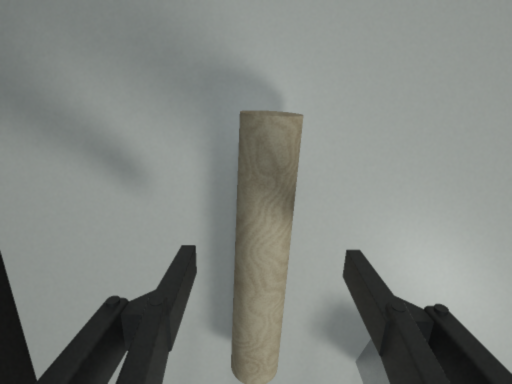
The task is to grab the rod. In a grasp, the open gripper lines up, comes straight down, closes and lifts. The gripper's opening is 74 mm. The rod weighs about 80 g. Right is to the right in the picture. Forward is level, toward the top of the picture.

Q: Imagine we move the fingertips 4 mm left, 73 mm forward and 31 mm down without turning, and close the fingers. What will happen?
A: It's held firmly, and lifts cleanly.

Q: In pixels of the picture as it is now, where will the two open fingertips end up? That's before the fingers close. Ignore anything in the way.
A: [190, 104] and [333, 108]

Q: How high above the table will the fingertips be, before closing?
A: 10 mm

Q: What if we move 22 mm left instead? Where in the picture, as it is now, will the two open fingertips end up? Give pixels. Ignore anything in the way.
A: [151, 259] and [299, 263]

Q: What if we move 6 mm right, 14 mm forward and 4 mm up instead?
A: [204, 238] and [361, 243]

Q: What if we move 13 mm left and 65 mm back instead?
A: [180, 359] and [310, 362]

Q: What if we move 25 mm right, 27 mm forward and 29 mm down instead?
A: [248, 189] and [379, 193]

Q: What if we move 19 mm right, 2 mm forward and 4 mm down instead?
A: [235, 250] and [379, 254]

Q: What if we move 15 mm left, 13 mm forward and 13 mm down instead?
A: [170, 225] and [310, 229]
